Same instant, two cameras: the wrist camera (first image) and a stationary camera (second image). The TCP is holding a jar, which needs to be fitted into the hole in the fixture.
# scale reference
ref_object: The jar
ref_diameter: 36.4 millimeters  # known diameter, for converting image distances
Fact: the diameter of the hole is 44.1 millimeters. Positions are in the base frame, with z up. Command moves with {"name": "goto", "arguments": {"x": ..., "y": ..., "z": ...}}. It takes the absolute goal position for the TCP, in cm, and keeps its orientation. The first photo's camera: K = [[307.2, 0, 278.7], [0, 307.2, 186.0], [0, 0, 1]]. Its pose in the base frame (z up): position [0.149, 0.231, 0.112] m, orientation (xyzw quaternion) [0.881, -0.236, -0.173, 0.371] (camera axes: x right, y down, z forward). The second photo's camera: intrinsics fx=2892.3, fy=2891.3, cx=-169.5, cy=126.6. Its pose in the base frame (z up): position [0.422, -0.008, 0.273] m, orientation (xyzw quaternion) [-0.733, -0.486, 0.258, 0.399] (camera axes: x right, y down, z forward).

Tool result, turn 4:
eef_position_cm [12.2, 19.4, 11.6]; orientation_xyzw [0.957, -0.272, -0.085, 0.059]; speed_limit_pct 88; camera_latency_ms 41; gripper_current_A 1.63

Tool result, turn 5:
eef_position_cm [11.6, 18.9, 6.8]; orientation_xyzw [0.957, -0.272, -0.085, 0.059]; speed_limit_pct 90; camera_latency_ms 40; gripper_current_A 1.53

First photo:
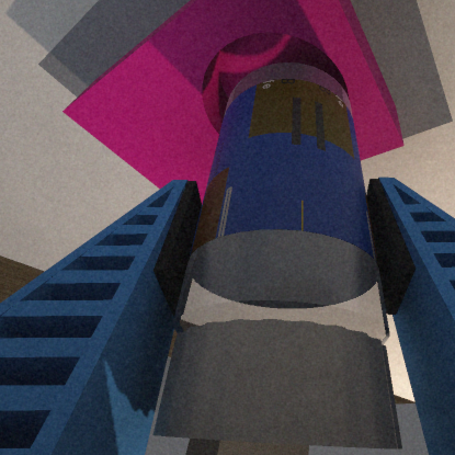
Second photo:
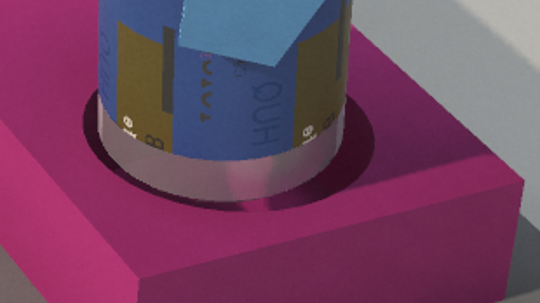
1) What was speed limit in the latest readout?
90%

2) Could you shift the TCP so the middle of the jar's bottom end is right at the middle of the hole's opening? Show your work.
Now at [11.6, 18.9, 6.8]
Move by [-0.3, 0.3, -0.2]
x: 11.6 - 0.3 = 11.3
y: 18.9 + 0.3 = 19.2
z: 6.8 - 0.2 = 6.6
Answer: {"name": "goto", "arguments": {"x": 11.3, "y": 19.2, "z": 6.6}}

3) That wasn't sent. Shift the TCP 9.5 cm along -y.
{"name": "goto", "arguments": {"x": 11.6, "y": 9.4, "z": 6.8}}

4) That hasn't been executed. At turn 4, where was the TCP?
[12.2, 19.4, 11.6]
